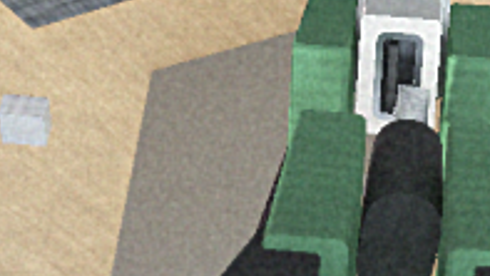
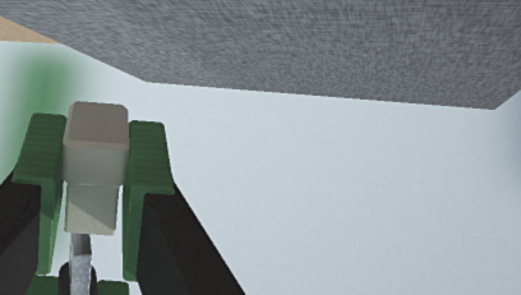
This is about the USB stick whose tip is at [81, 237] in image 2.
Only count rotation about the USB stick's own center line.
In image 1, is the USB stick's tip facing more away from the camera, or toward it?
Away
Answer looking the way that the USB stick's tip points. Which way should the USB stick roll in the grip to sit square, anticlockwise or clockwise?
Anticlockwise
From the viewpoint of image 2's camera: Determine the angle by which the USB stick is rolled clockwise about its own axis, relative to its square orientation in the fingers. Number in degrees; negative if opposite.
-7
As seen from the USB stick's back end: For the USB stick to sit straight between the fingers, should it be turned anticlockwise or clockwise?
Anticlockwise
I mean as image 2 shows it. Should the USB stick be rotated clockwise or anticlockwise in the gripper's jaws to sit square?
Clockwise
